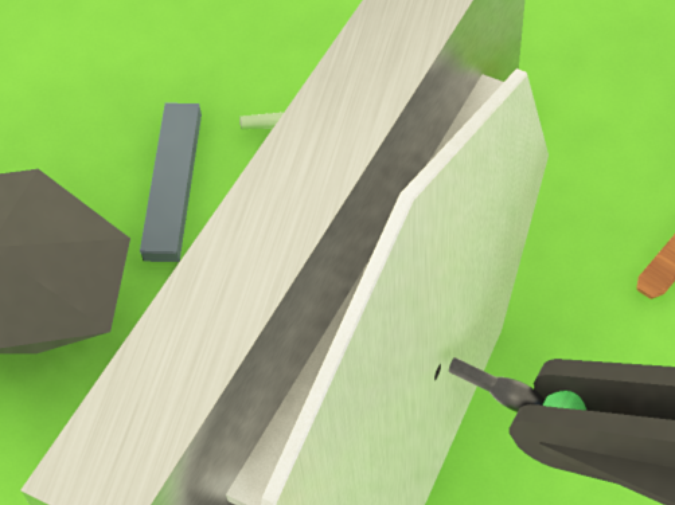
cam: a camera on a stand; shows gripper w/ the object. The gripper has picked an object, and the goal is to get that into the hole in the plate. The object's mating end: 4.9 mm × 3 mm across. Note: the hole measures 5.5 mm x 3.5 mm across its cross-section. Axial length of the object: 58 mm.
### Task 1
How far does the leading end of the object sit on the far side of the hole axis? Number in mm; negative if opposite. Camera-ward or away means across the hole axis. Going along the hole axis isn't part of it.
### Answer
-7.4

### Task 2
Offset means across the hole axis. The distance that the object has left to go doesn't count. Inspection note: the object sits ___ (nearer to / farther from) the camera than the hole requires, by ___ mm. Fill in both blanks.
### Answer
Nearer to, 7.4 mm

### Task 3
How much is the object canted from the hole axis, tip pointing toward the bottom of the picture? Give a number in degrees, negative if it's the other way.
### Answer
-2

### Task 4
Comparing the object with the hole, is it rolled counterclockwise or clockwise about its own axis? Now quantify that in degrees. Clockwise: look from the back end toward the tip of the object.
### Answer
Unclear from this view: probably between 24° clockwise and 6° counterclockwise. A closer look or another angle would help.

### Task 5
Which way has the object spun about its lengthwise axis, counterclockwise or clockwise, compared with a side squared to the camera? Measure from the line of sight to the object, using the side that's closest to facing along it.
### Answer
Clockwise

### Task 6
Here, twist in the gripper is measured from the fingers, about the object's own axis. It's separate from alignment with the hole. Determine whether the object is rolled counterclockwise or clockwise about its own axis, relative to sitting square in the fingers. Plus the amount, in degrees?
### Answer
Unclear from this view: probably between 10° clockwise and 20° counterclockwise. I'd look again from closer, or from another side.
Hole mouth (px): [437, 372]
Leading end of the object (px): [451, 364]
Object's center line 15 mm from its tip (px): [509, 392]
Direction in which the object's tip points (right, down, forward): [-0.88, -0.41, 0.23]
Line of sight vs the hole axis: 79°
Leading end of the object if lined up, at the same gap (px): [452, 378]
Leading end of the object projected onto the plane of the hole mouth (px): [436, 358]
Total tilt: 3°
